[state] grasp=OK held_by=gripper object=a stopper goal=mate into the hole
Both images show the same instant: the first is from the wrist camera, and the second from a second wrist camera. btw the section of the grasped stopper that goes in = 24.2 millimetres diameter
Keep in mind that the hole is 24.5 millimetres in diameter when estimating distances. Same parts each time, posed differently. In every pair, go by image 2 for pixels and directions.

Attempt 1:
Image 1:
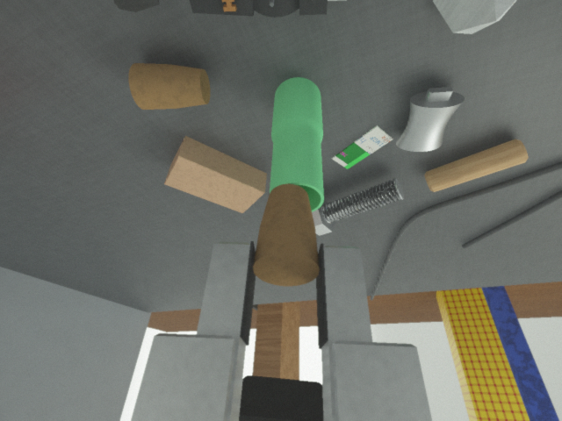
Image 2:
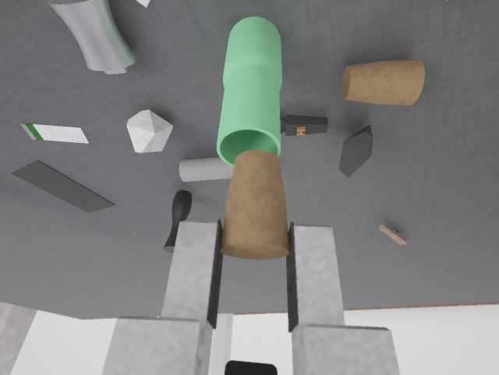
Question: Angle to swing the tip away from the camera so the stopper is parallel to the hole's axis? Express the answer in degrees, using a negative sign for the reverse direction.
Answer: 8.4
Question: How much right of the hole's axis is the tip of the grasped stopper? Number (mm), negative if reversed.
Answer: 4
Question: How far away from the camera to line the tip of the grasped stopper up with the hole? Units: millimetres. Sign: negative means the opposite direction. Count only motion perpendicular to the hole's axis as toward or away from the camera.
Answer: -4
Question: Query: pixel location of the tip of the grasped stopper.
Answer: (257, 161)
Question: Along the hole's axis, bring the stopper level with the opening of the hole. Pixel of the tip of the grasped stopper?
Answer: (257, 157)
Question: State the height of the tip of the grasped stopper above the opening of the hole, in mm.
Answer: 2 mm

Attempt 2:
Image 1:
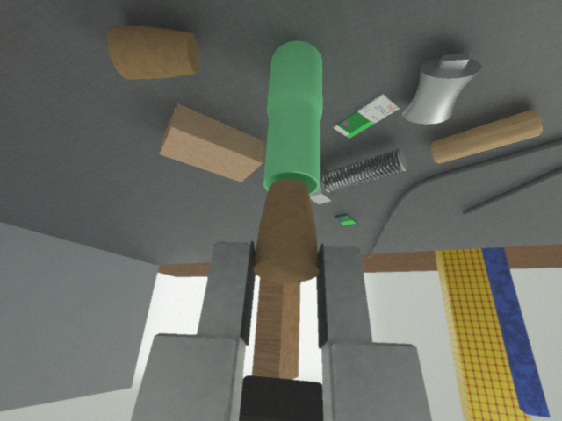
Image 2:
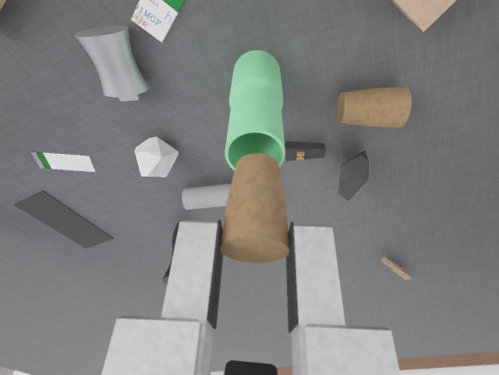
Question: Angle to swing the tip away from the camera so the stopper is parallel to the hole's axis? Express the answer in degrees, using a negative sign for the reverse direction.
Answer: 10.5
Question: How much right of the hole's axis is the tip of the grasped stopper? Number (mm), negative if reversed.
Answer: 1
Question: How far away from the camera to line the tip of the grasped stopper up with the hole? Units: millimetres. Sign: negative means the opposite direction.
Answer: -3
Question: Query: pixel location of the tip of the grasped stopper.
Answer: (257, 167)
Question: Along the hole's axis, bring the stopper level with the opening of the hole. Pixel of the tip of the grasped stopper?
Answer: (257, 159)
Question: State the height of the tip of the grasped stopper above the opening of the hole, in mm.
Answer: 5 mm

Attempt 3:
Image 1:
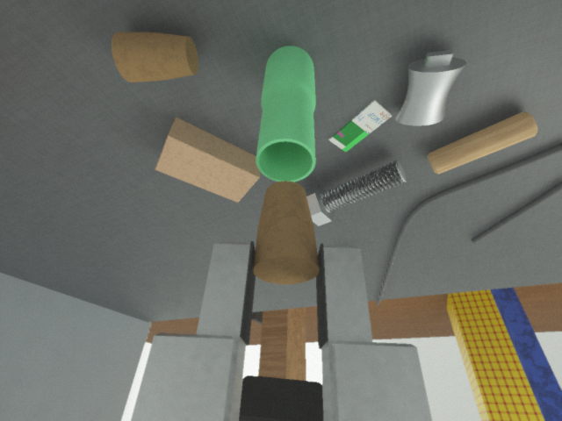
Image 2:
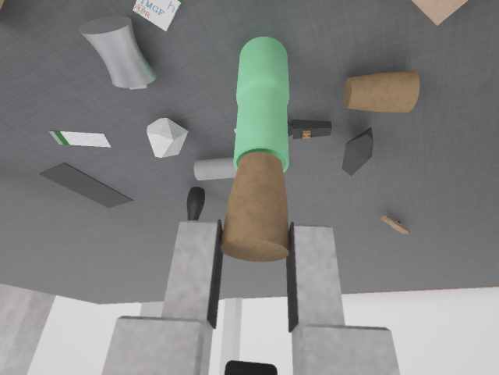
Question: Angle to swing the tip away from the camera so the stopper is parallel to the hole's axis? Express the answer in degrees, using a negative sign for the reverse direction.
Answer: 0.7
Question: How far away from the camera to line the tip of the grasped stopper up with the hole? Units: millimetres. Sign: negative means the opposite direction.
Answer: 12
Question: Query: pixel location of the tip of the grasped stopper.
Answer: (260, 165)
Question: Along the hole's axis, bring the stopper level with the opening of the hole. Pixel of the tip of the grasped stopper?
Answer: (261, 148)
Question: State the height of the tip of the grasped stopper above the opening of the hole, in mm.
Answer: 9 mm
